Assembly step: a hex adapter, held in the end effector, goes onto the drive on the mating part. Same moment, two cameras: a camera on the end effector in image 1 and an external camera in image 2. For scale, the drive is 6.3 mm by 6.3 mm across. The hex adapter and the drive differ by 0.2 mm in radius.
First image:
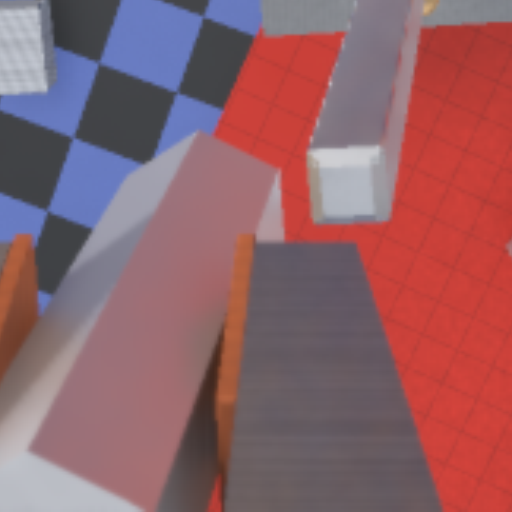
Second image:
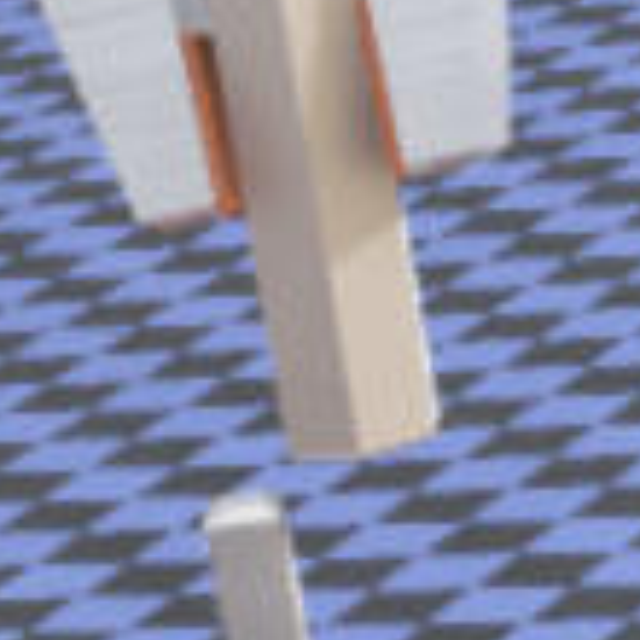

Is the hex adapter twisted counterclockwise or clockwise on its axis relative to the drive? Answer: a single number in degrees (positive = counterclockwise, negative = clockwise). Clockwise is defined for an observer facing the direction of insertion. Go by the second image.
-1
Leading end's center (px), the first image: [206, 214]
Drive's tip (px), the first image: [346, 191]
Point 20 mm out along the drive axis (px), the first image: [319, 307]
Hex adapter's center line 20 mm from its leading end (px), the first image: [150, 338]
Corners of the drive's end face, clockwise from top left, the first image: [311, 161], [376, 158], [382, 220], [317, 224]
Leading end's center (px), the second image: [364, 437]
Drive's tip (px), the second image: [241, 499]
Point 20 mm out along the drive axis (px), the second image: [197, 260]
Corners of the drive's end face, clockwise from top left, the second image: [210, 496], [274, 486], [272, 503], [208, 513]
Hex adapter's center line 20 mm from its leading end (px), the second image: [322, 196]
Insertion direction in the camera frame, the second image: [0.14, 0.92, 0.37]
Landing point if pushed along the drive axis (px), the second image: [371, 480]
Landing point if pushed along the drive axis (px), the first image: [215, 195]

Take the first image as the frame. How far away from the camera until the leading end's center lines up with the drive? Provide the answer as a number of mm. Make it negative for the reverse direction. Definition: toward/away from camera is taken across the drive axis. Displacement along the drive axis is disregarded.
-4.1

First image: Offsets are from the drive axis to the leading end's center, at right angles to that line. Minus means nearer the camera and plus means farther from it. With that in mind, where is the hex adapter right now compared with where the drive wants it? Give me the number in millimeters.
+4.1 mm
